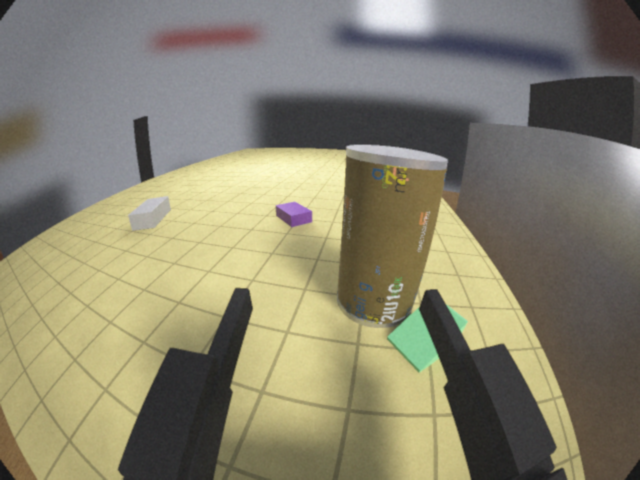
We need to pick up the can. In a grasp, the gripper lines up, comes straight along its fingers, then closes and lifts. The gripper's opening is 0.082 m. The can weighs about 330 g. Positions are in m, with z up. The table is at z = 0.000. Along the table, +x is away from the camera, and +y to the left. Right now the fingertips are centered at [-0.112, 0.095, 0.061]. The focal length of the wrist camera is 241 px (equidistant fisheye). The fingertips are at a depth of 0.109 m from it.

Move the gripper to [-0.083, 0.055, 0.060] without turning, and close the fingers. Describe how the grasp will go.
The fingers miss it, and close on air.

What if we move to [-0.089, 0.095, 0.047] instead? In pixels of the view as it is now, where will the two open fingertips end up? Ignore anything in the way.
[264, 290] and [402, 291]

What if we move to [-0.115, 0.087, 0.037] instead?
[273, 336] and [423, 334]
